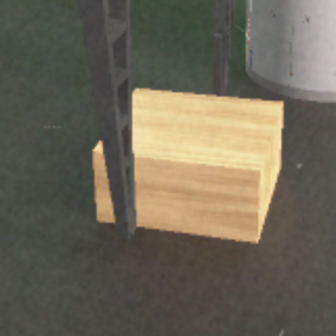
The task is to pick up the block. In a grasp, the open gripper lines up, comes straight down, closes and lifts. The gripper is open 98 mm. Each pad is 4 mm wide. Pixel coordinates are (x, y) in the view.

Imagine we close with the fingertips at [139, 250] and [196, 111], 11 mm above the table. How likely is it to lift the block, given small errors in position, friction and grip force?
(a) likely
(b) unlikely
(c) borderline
a
